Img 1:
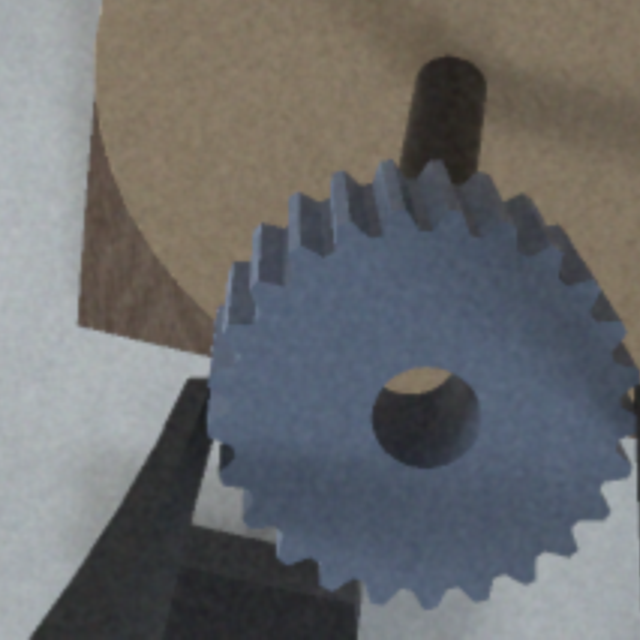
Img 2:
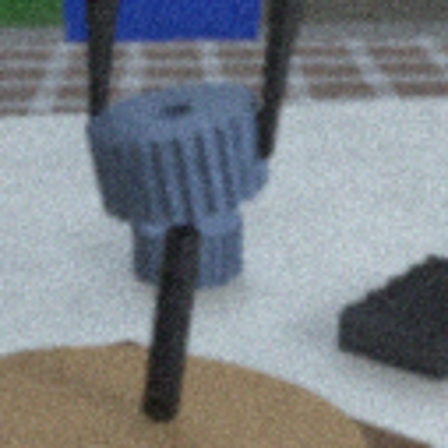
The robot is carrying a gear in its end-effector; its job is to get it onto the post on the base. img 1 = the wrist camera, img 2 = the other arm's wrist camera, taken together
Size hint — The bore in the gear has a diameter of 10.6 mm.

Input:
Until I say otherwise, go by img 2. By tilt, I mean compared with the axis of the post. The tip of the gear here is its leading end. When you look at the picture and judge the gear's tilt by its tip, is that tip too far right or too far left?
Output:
The tip is too far right.
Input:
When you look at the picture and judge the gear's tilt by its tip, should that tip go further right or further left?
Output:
The tip should go further left.
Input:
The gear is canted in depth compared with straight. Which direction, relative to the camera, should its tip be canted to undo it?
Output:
Toward the camera
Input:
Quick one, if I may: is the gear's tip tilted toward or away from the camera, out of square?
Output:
Away
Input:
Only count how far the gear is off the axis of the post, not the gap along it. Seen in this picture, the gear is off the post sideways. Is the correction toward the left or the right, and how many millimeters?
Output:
Toward the right, 1.0 mm
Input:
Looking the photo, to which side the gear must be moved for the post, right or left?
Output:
Right
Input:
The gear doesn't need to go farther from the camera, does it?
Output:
Yes, it does.
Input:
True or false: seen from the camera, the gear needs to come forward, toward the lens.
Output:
False
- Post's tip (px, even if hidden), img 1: (417, 312)
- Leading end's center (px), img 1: (410, 348)
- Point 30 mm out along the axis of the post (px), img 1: (391, 497)
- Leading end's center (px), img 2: (185, 190)
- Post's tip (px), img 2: (184, 224)
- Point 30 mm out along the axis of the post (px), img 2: (201, 103)
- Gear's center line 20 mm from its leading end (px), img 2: (171, 113)
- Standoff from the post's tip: 8.7 mm
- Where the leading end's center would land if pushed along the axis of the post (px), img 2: (180, 224)
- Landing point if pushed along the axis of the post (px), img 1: (417, 299)
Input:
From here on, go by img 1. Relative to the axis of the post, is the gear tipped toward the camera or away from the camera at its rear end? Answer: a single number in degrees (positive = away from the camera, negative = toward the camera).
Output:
-21
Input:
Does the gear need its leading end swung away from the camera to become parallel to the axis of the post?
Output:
No
